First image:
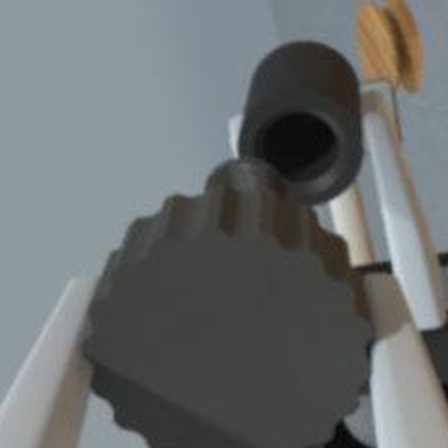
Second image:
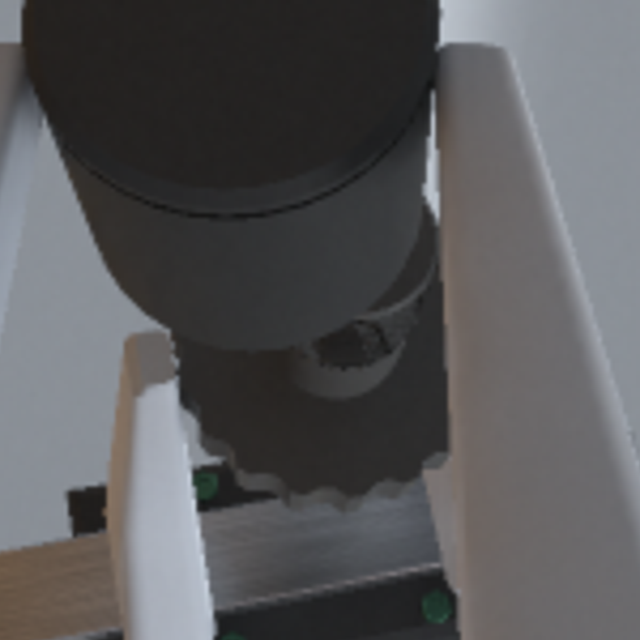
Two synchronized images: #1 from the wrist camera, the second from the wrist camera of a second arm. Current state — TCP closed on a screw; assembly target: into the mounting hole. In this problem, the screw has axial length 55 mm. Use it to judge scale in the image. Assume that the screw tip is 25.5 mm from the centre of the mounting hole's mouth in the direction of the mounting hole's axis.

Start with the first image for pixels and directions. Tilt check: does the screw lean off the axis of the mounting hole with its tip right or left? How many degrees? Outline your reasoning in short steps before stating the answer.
Tip at (245, 195)
50 mm back along its center line: (230, 340)
If it were straight, that would be at (213, 365)
The difference has a component of 14.3 px right
At about 7.28 px/mm, that's 14.3 / 7.28 = 2.0 mm
Its rear end leans asin(2.0 / 50) = 2° that way, so its tip points left
Answer: Left, 2 degrees
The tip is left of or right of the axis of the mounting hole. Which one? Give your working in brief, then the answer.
Tip at (245, 195), mounting hole at (300, 151)
Gap along the axis ≈ 25.5 mm
Pushed straight in, it lands at (256, 138)
Its miss has a component of 44.9 px left
Scale that way ≈ 4.69 px/mm
Offset = 44.9 / 4.69 = 9.6 mm
Answer: Left
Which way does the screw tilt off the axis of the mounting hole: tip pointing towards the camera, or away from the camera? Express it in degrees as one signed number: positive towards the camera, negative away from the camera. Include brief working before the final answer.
If it were straight, the screw would be seen about 29° from end-on
It's seen about 23° from end-on
Its rear end leans 29 - 23 = 6° towards the camera, so its tip points away from the camera
Answer: -6
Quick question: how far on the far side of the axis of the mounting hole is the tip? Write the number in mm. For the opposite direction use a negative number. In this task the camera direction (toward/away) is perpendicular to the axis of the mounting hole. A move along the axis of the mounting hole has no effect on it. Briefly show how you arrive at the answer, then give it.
Tip at (245, 195), mounting hole at (300, 151)
Gap along the axis ≈ 25.5 mm
Pushed straight in, it lands at (256, 138)
Its miss has a component of 7.5 px towards the camera
Scale that way ≈ 4.33 px/mm
Offset = 7.5 / 4.33 = 1.7 mm
Answer: -1.7
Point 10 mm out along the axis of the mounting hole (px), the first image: (298, 173)
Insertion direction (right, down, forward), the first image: [0.04, -0.59, 0.81]
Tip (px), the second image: (360, 238)
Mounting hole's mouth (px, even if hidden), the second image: (256, 188)
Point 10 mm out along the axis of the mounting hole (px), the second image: (262, 230)
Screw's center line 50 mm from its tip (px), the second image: (331, 349)
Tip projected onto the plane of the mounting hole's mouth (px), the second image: (360, 133)
